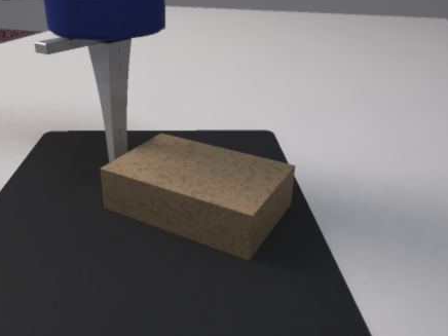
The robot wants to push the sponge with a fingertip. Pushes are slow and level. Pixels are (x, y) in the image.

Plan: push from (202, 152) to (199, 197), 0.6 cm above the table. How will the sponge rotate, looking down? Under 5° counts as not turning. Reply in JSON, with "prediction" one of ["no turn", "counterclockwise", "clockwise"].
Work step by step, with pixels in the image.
In the image, it goes mostly down.
The center of mass is at (198, 186). Projected to the push's height, it's at (198, 198).
The push's line passes through the center of mass.
Pushing down, through the center of mass, slides it with almost no turn.
Answer: {"prediction": "no turn"}
